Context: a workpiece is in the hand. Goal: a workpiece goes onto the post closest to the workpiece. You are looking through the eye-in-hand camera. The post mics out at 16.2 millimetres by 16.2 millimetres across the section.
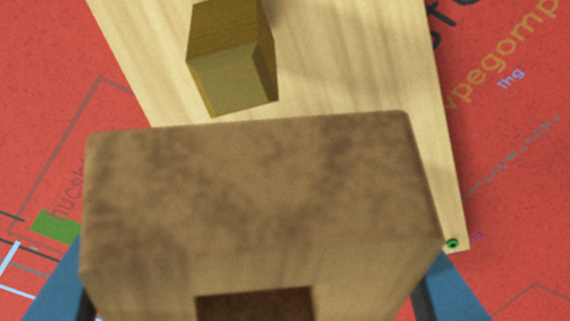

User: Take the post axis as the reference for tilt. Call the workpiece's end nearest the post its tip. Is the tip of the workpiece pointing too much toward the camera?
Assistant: Yes
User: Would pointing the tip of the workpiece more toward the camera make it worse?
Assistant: Yes
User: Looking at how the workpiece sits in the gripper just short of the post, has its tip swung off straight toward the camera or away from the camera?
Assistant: Its tip has swung 19.1° toward the camera.
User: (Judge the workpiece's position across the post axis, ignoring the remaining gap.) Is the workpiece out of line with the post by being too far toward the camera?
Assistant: Yes
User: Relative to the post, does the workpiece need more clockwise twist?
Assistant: No.
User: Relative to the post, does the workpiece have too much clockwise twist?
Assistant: Yes.
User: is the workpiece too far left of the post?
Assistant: no
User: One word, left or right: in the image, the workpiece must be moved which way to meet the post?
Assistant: left
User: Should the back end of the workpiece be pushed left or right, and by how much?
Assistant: Left, 5.7°
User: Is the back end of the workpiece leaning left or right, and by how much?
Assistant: Right, 5.7°
